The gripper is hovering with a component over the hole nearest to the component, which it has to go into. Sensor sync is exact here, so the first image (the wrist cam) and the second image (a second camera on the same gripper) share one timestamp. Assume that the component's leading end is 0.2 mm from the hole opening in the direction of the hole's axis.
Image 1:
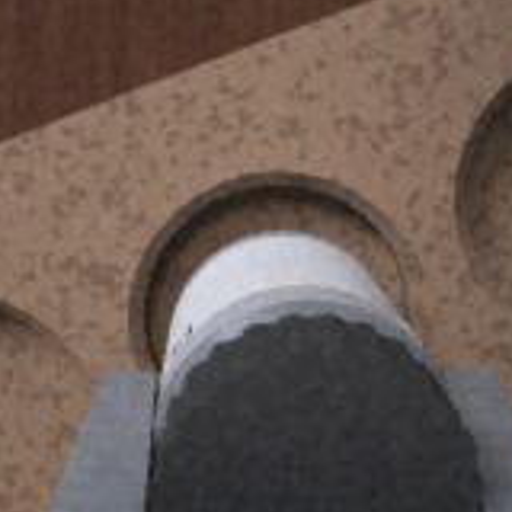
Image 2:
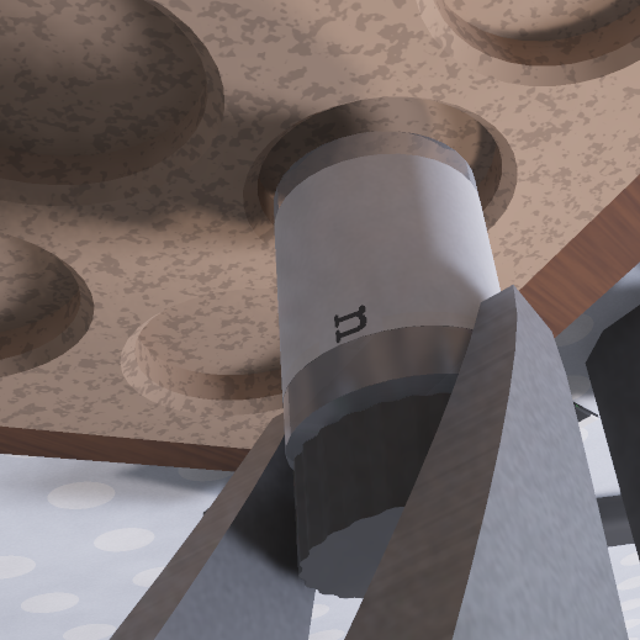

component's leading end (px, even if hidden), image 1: (280, 335)
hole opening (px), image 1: (278, 321)
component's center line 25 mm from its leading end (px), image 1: (294, 396)
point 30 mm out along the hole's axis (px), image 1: (294, 394)
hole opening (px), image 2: (385, 194)
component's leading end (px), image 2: (376, 190)
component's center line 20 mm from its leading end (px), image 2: (391, 301)
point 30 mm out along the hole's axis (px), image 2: (411, 368)
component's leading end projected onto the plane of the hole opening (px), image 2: (375, 189)
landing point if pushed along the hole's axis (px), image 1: (280, 335)
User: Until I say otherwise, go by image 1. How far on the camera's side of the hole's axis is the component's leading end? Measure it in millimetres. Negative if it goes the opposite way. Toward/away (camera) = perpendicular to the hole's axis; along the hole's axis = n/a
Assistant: -2
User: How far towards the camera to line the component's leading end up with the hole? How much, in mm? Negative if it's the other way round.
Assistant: 2
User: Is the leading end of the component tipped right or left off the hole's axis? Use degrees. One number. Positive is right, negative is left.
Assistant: -0.1
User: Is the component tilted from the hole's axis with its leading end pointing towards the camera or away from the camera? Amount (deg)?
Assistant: 0.1° towards
